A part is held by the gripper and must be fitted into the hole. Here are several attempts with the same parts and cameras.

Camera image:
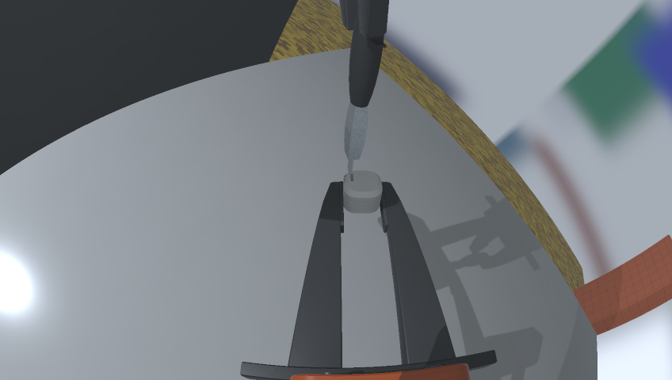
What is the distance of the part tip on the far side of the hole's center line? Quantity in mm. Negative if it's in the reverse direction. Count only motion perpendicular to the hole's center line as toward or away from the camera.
-1.5

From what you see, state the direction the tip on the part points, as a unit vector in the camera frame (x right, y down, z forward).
[-0.07, 0.67, 0.74]

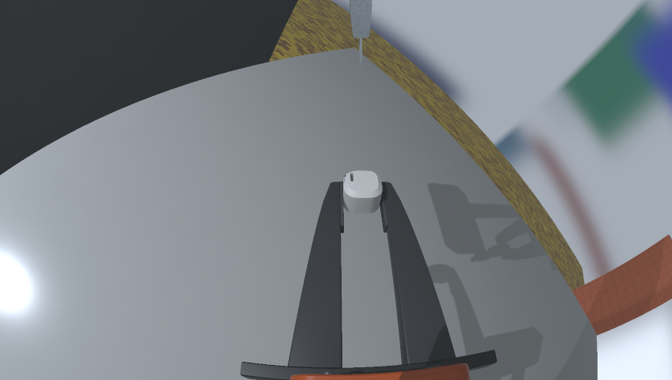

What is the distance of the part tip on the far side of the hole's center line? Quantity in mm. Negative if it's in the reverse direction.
-1.2

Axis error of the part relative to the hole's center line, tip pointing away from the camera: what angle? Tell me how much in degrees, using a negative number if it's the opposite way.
1

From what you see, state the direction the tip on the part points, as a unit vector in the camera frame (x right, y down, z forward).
[0.04, 0.66, 0.75]

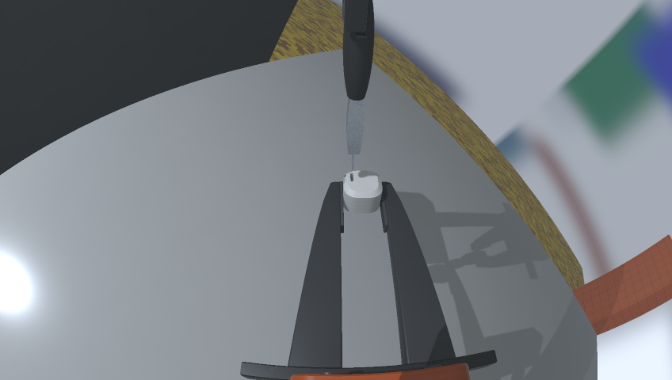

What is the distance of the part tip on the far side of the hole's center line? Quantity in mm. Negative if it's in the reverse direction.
0.0

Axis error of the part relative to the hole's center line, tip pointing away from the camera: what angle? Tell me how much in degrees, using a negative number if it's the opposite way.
0

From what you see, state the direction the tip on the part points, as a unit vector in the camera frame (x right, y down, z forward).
[0.00, 0.67, 0.74]

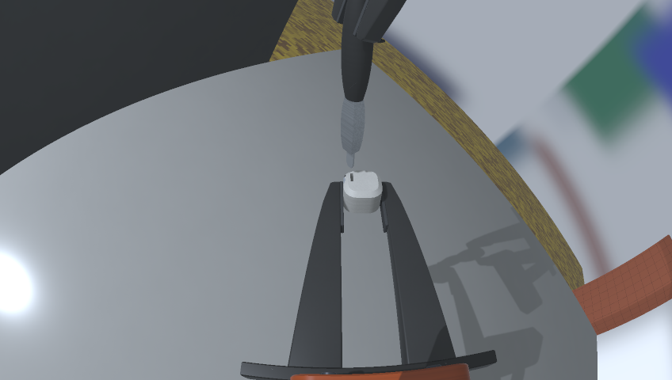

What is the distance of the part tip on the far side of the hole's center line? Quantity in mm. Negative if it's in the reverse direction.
4.5

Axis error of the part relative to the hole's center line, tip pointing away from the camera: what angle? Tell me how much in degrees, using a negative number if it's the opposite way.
0

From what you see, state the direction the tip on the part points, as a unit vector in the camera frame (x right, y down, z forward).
[-0.01, 0.67, 0.74]

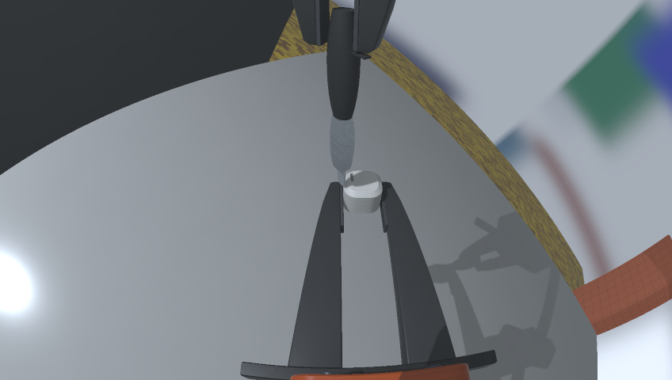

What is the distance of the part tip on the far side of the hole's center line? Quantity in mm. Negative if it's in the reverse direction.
-5.9

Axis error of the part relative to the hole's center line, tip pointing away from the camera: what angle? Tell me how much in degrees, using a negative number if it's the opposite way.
0

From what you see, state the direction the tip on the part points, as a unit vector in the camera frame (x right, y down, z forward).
[0.00, 0.67, 0.74]

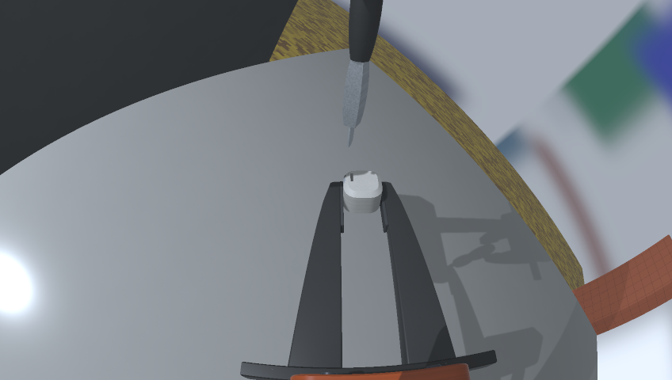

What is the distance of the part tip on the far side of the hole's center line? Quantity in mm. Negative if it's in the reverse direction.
-1.9

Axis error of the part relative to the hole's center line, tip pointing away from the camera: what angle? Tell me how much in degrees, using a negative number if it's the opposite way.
-6

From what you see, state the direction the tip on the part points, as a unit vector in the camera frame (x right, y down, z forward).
[-0.08, 0.74, 0.67]

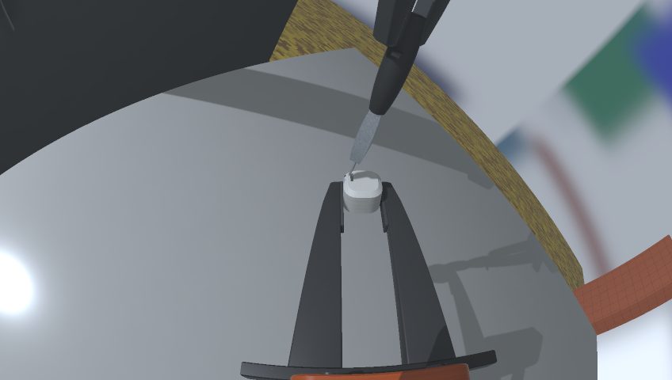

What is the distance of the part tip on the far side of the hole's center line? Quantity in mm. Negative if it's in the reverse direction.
-0.1

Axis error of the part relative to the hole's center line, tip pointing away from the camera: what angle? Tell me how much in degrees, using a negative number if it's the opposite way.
1

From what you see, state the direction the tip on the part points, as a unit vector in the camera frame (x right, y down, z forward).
[-0.25, 0.63, 0.74]

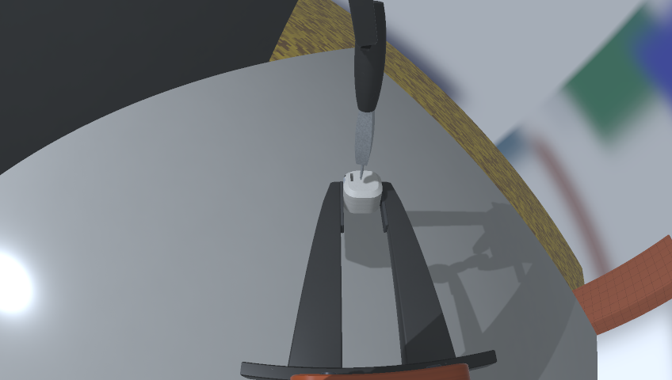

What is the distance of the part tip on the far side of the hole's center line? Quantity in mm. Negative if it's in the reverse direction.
-2.9

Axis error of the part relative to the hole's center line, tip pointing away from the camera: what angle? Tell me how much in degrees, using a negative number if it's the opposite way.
-1

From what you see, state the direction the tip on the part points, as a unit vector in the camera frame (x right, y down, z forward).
[0.01, 0.68, 0.73]
